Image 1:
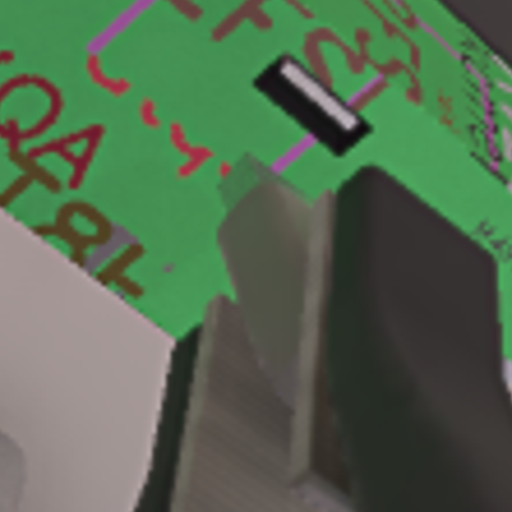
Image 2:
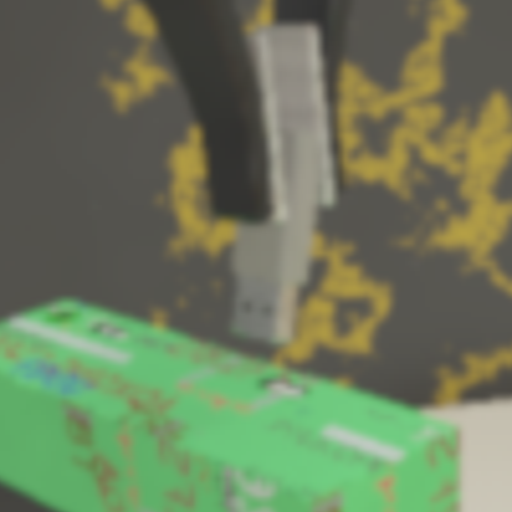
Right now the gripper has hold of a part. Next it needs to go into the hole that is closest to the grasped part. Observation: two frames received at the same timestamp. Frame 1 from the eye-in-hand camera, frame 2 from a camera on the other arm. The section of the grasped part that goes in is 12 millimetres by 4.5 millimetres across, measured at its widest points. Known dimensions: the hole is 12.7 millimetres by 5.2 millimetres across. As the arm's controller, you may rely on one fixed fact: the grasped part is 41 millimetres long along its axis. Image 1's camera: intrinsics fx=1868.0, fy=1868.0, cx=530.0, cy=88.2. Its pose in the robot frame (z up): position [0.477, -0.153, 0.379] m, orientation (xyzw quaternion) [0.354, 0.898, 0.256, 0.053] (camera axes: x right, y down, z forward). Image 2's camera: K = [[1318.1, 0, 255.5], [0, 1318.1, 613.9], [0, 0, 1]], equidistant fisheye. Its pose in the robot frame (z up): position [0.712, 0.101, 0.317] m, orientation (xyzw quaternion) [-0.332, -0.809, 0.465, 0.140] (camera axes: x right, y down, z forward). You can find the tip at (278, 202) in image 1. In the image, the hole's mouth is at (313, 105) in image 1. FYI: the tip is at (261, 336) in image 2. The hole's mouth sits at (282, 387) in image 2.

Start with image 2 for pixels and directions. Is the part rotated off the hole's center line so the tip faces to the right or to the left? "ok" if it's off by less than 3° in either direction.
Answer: Left

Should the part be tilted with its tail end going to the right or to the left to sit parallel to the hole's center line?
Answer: Left

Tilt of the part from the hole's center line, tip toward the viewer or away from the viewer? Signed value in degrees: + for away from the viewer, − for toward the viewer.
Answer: -11

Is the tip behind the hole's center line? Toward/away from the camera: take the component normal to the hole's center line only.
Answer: No

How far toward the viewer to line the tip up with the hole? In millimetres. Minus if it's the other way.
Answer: -3

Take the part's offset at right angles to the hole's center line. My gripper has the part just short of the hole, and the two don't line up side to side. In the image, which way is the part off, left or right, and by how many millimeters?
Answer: Left, 3 mm

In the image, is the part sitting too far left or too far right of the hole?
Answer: Left
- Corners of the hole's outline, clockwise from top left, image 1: (249, 82), (286, 50), (375, 128), (339, 159)
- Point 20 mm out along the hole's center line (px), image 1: (310, 216)
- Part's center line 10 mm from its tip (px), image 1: (296, 242)
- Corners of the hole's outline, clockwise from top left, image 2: (251, 384), (270, 376), (313, 390), (294, 398)
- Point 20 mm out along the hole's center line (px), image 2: (274, 294)
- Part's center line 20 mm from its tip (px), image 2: (273, 237)
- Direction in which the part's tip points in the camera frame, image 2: [-0.12, 0.93, 0.36]
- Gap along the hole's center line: 13 mm
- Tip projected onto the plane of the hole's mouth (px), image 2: (266, 394)
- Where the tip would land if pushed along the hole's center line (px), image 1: (282, 134)
